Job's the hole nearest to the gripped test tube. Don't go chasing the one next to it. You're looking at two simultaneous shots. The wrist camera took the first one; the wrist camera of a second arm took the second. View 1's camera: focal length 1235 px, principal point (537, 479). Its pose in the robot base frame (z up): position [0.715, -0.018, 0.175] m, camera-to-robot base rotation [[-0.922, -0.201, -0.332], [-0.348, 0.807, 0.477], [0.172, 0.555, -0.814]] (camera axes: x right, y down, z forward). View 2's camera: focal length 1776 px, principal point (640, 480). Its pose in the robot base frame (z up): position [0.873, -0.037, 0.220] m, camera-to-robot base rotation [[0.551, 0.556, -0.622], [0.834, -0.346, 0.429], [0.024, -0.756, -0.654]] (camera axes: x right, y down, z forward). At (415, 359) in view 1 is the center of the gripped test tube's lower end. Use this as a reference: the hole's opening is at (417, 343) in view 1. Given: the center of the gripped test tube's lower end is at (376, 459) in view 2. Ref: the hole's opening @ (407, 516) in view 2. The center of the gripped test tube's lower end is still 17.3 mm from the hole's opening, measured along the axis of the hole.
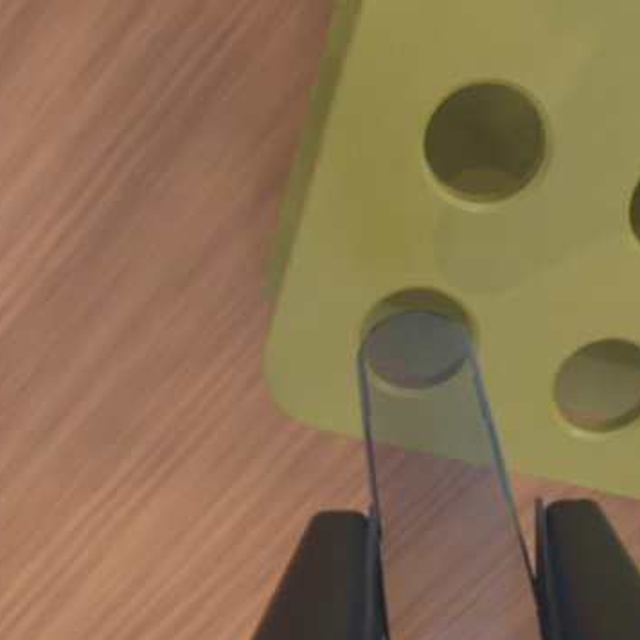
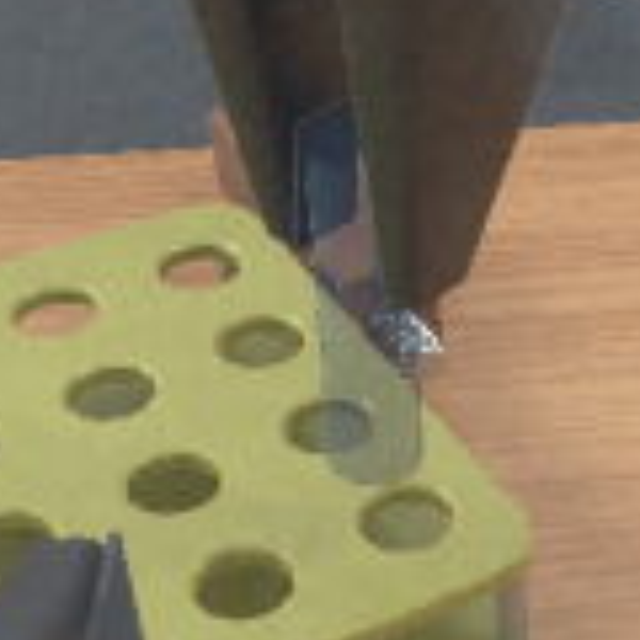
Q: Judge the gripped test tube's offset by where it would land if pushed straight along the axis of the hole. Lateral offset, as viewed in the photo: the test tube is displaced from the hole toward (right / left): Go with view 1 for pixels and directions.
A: Left

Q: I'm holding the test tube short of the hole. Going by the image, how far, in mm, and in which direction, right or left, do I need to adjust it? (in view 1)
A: 0.6 mm, right

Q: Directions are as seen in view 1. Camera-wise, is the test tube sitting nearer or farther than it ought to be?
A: nearer

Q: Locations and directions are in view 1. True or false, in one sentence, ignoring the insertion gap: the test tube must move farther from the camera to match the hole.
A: True, it must move farther from the camera.

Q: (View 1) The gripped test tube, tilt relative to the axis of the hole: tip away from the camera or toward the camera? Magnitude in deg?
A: toward, 2°

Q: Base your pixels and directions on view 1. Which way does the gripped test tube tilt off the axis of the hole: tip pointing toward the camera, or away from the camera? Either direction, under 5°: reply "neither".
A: neither
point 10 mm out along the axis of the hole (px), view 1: (424, 379)
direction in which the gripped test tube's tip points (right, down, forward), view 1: [-0.17, -0.59, 0.79]
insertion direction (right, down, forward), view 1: [-0.17, -0.56, 0.81]
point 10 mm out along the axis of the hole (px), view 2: (403, 468)
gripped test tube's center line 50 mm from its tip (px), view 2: (359, 166)
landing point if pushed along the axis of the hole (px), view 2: (384, 543)
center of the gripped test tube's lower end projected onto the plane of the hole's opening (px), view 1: (403, 296)

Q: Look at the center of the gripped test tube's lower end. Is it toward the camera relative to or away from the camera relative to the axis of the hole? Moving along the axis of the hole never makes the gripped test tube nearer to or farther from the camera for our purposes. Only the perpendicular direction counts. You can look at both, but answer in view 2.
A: toward

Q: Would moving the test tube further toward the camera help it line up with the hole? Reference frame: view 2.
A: No
